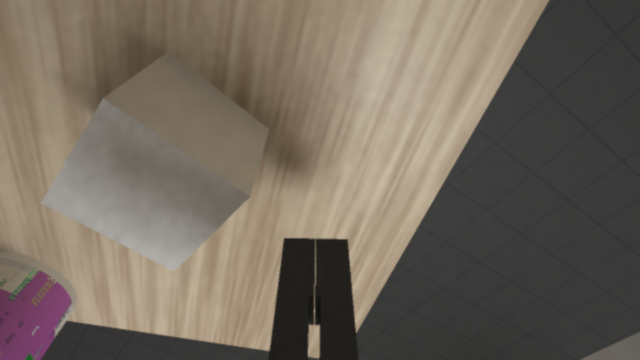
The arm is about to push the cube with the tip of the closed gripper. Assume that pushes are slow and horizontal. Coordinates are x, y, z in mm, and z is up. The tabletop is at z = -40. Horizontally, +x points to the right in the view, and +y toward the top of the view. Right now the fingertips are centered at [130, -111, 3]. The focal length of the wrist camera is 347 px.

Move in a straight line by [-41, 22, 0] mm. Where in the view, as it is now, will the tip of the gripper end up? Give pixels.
[198, 208]

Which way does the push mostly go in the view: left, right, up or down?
left

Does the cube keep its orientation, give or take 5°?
Yes
